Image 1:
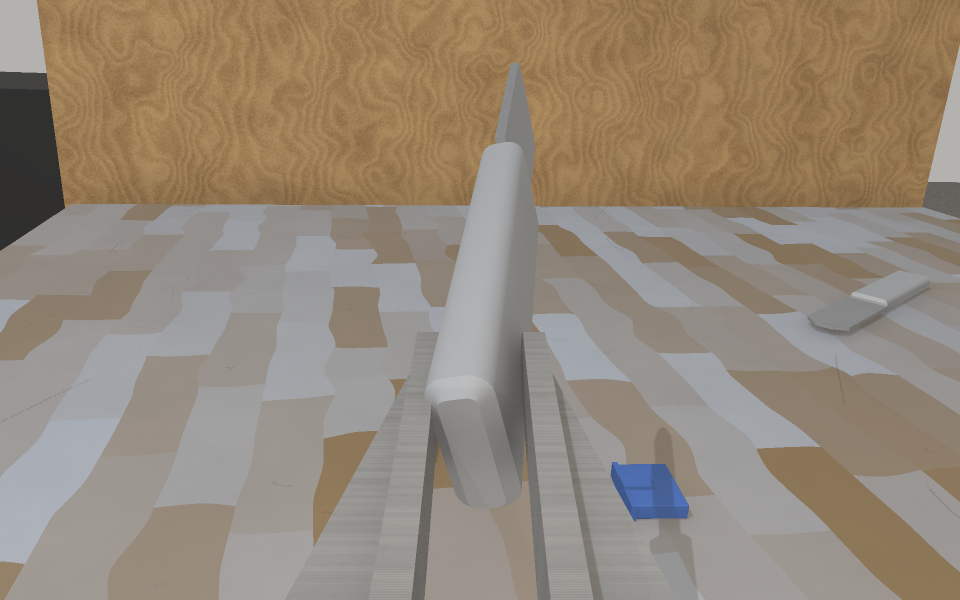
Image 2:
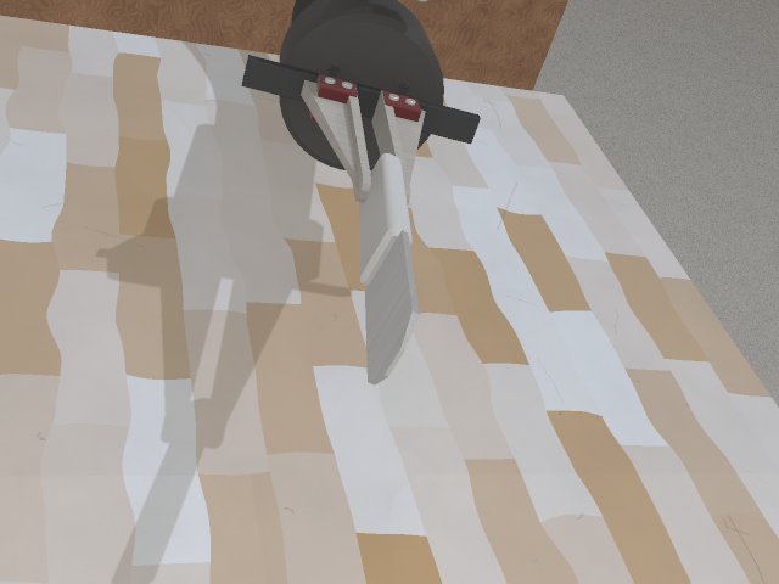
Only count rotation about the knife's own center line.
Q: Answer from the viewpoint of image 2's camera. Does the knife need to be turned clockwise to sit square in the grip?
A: No
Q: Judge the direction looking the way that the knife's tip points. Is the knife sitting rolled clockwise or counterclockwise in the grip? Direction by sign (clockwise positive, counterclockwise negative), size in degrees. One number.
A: -13
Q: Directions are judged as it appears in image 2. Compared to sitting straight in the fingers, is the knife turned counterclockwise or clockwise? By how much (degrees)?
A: 13° clockwise
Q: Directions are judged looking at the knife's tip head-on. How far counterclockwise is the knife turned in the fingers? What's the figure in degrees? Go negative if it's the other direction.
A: -13
